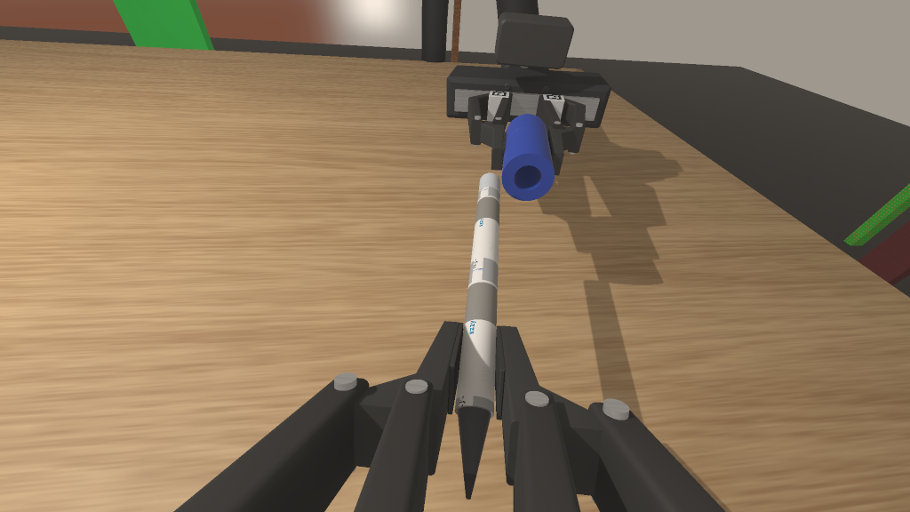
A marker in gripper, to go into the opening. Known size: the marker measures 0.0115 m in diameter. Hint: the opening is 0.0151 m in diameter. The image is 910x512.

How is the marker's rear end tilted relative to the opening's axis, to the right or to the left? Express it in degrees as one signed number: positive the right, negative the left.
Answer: 1.8

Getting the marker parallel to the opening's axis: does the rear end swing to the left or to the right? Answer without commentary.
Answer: left

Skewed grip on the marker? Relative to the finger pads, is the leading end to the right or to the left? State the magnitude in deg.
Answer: 0.3° right
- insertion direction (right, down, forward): [0.15, -0.63, 0.76]
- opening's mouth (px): (527, 178)
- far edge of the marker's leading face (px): (490, 188)
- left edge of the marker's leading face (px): (481, 181)
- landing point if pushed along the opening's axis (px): (490, 177)
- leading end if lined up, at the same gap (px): (527, 181)

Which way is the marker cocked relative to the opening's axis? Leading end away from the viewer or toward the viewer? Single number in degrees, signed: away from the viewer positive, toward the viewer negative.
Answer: -5.8

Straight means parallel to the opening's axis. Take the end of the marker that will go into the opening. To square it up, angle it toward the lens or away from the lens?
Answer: Away from the lens
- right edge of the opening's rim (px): (541, 178)
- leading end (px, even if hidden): (490, 181)

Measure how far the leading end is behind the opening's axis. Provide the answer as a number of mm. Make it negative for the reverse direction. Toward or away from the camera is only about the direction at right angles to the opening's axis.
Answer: 0.0

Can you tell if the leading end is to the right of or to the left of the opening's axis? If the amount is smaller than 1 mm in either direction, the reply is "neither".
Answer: left
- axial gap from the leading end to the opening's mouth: 4.0 mm
